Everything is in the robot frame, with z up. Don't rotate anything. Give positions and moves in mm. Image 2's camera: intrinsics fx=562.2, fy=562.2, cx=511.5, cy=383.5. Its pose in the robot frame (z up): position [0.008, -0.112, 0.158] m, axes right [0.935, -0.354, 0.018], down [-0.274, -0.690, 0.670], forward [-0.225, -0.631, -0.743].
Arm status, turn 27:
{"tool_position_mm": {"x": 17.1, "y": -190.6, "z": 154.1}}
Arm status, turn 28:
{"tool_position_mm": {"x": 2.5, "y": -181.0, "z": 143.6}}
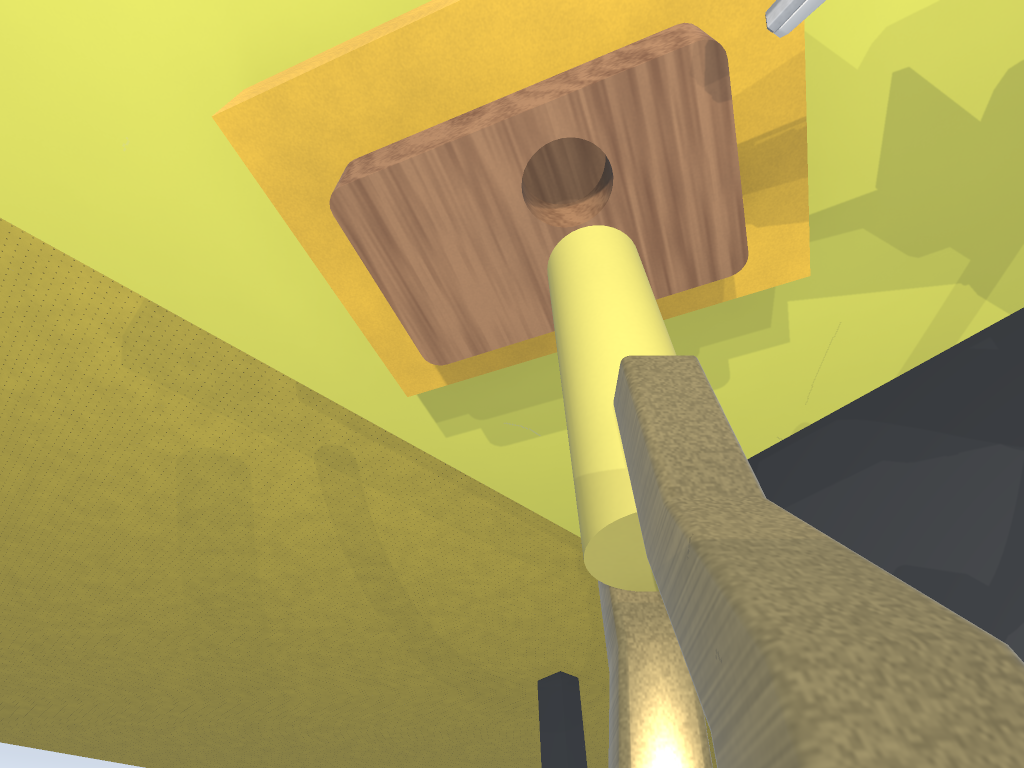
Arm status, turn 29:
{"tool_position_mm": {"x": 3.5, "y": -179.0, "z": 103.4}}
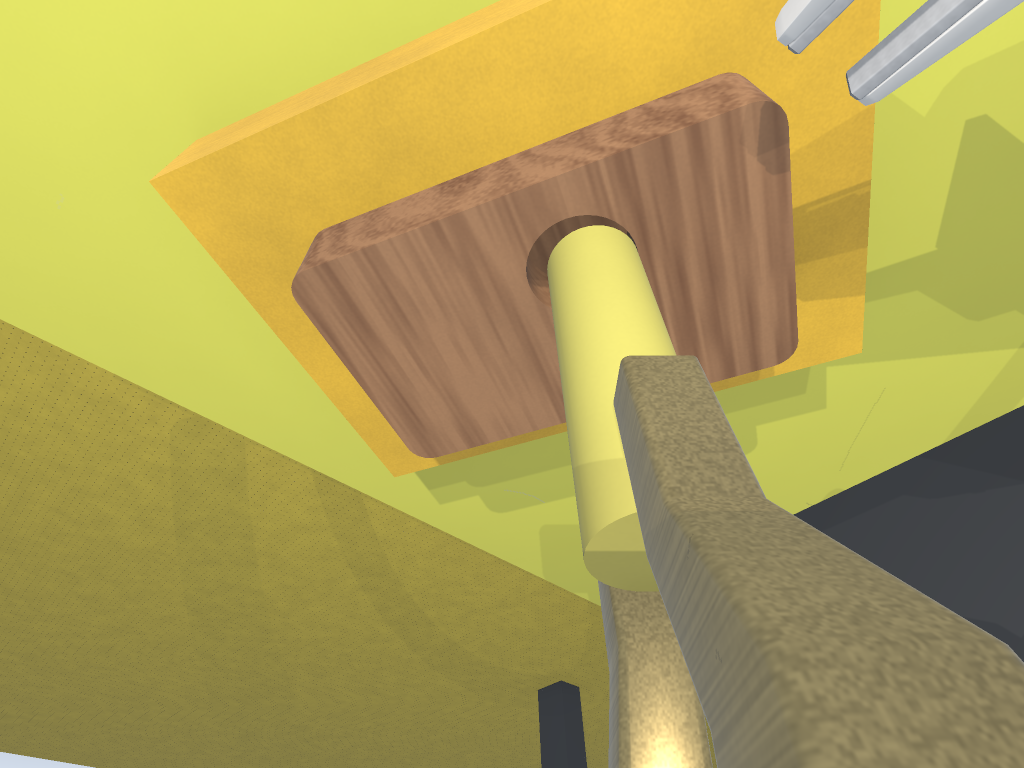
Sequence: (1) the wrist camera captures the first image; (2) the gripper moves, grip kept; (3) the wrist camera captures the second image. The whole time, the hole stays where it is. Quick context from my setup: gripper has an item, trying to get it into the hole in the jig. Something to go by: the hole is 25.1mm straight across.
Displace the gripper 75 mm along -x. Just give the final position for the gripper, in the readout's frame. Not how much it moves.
{"x": -71.5, "y": -179.0, "z": 103.4}
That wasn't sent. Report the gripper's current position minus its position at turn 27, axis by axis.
{"x": -13.6, "y": 11.6, "z": -50.7}
